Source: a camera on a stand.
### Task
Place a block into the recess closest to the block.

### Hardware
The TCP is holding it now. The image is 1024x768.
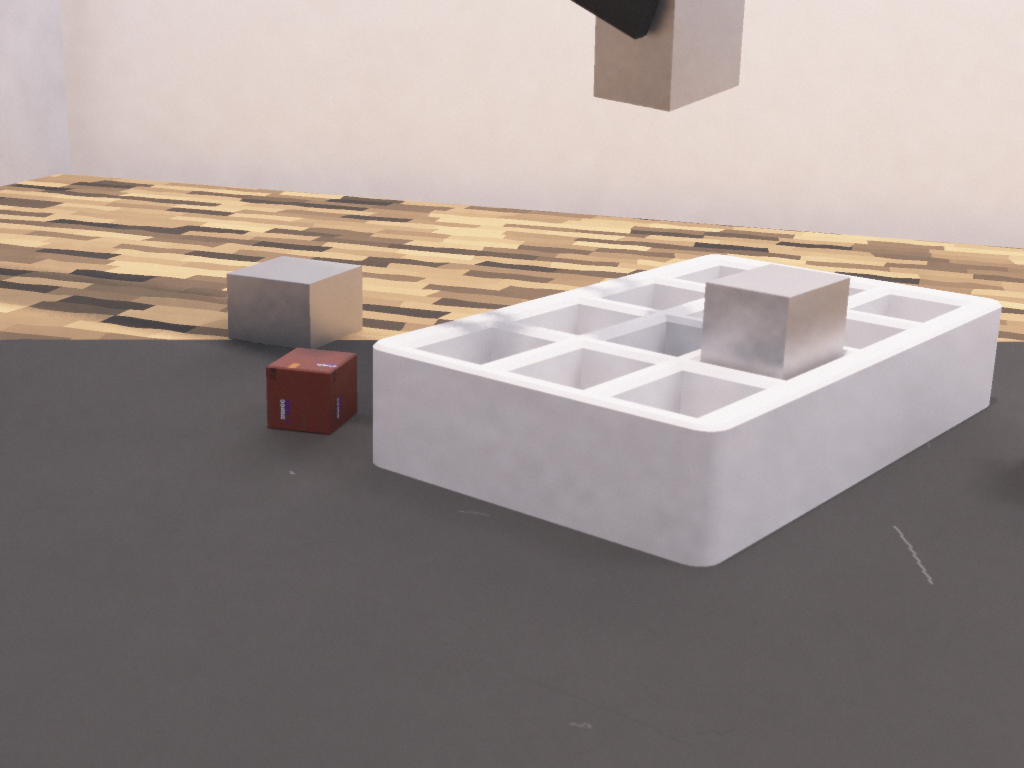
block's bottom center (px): (667, 91)
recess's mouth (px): (670, 334)
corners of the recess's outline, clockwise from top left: (596, 337), (666, 315), (743, 331), (675, 354)
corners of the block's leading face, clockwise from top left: (593, 96), (664, 72), (738, 85), (669, 112)
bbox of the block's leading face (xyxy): [593, 72, 738, 112]
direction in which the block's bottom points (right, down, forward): [0.00, 0.90, 0.44]
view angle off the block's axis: 75.7°
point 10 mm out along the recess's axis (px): (672, 305)
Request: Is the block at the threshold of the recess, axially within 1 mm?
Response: no
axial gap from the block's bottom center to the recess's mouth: 80.5 mm
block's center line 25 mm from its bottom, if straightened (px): (671, 12)
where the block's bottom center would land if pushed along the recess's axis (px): (653, 330)
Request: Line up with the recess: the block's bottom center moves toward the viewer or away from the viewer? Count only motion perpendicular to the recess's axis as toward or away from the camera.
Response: toward
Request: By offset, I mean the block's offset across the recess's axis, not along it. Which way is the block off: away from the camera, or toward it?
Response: away
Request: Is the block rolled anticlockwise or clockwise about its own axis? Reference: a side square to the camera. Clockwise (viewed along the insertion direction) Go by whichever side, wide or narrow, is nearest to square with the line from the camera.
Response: clockwise
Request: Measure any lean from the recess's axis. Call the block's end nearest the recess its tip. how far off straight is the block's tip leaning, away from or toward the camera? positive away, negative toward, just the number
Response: +9.9°
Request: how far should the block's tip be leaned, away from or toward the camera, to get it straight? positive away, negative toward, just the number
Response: -9.9°
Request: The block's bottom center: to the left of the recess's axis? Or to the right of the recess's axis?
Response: left
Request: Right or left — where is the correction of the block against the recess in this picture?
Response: Right
